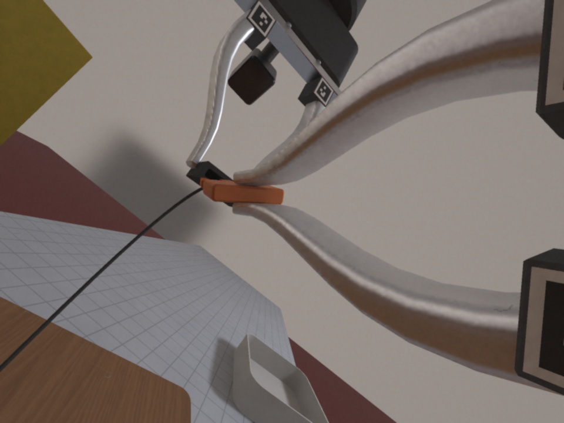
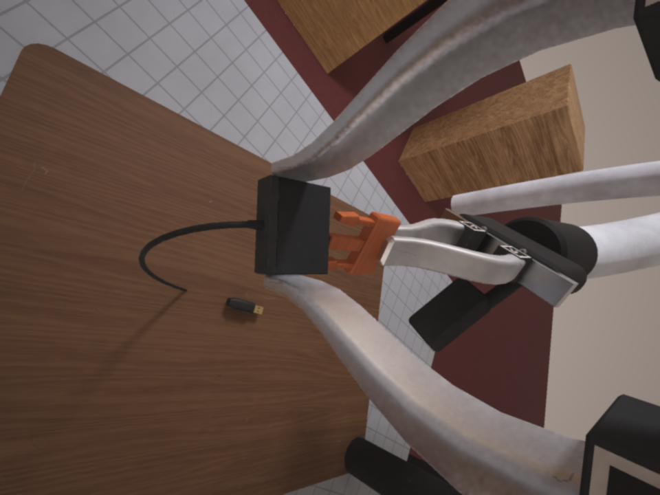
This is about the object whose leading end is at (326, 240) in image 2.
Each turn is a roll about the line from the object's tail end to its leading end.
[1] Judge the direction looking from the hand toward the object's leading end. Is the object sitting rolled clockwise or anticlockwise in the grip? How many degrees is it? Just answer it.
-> Clockwise, 1 degree
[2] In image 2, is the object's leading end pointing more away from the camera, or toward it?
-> Toward
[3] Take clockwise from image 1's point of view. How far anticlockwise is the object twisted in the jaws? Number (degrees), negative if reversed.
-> -1
